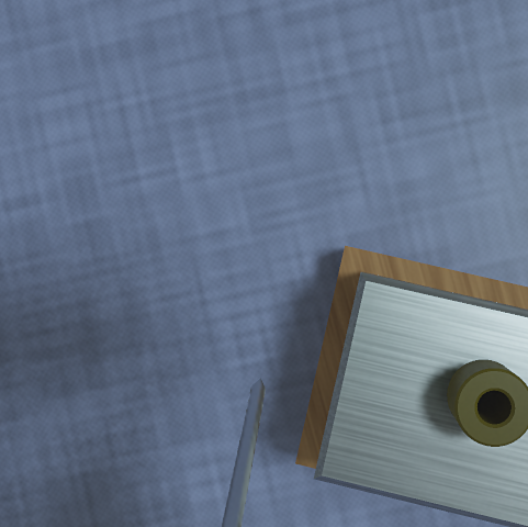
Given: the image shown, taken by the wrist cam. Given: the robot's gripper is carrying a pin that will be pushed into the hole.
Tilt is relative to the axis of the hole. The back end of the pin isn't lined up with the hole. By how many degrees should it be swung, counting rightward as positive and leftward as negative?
-2°

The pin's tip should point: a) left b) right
b

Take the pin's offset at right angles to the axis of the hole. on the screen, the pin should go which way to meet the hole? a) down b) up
a

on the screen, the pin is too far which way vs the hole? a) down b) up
b

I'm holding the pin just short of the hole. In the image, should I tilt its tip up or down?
Down

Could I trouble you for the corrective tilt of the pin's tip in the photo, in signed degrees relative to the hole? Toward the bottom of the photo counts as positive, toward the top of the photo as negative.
+20°

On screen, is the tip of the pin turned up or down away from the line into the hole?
up

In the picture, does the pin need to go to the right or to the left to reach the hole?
It needs to go to the right.

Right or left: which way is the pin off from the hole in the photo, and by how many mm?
Left, 35.1 mm
